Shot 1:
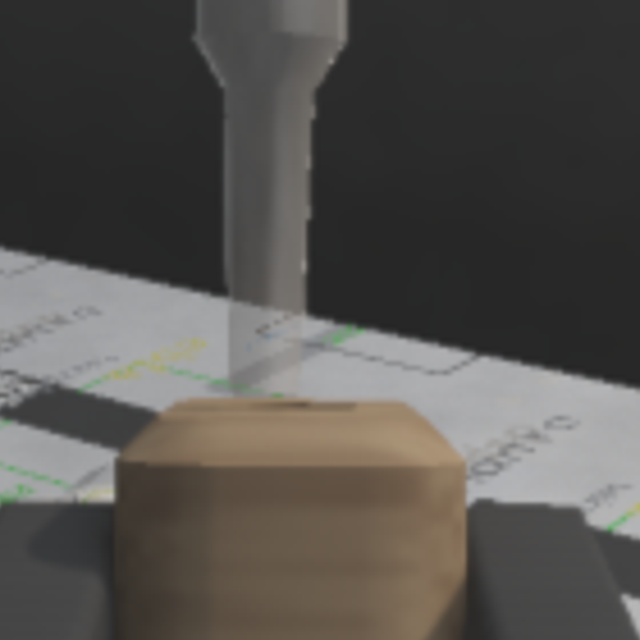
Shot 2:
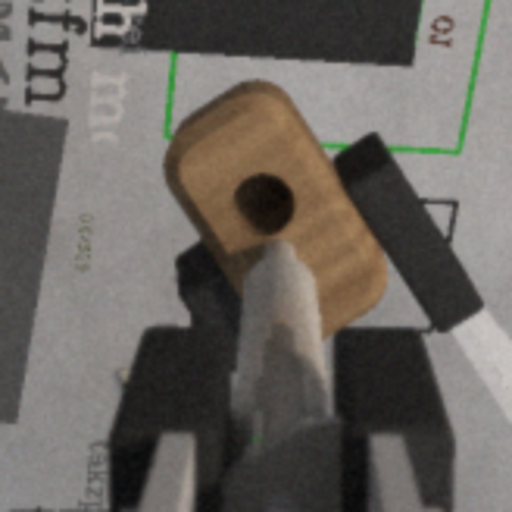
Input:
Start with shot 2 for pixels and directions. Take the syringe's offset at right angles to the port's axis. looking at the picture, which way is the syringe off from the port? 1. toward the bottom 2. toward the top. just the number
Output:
1
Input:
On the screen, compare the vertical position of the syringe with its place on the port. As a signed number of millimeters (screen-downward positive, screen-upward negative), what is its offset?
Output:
+6.7 mm
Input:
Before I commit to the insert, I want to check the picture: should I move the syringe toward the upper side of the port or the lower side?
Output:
Move it toward the upper side in the picture.
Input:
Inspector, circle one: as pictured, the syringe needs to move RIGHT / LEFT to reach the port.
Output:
Left
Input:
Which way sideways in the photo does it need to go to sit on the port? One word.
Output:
left
